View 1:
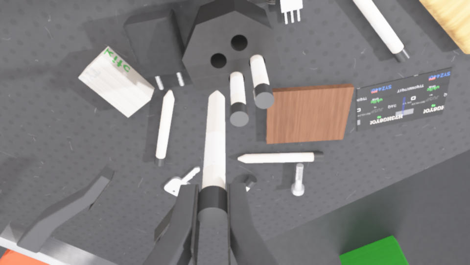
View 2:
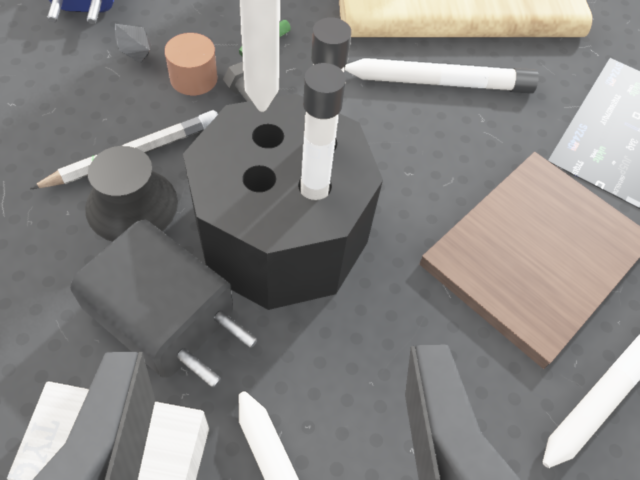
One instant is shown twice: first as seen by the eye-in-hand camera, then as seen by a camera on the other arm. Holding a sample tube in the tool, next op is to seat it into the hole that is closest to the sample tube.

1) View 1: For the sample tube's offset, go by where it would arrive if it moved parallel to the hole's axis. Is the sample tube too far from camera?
Yes
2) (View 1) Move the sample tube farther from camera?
No
